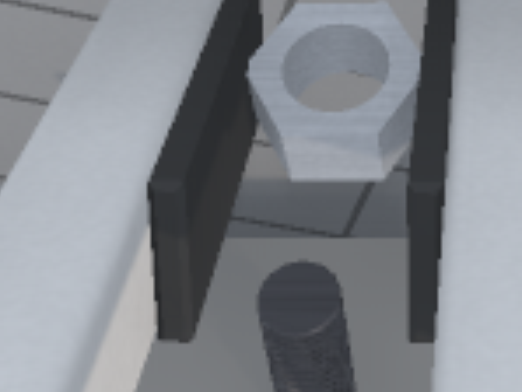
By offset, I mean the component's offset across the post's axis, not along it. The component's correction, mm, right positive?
-6.2 mm
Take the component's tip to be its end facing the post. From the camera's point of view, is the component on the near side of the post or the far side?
The far side.
